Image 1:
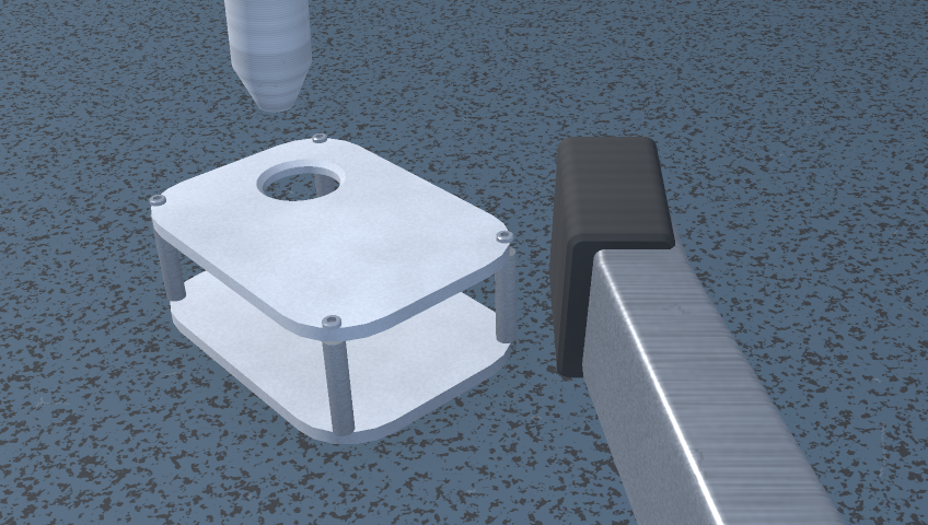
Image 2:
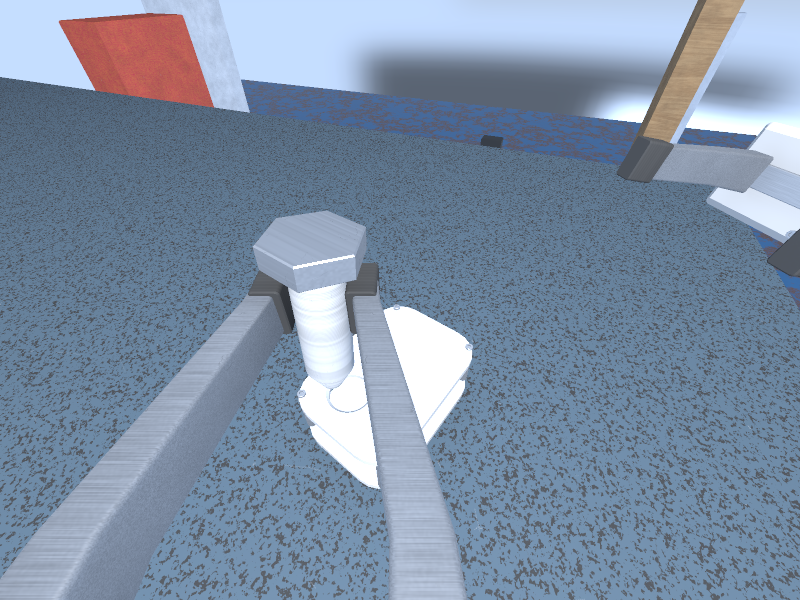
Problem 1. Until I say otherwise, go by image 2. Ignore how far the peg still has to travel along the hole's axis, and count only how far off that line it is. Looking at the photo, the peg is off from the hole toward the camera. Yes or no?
Yes
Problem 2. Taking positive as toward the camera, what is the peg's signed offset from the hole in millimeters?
+4.3 mm
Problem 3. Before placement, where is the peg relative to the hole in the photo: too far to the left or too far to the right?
It's too far to the left.
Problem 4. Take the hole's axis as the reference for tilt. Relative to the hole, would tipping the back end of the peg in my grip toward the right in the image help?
No
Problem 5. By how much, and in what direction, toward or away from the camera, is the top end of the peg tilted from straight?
2.0° away from the camera
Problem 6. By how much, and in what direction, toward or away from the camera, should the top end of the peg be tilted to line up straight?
2.0° toward the camera
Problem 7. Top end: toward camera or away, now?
away
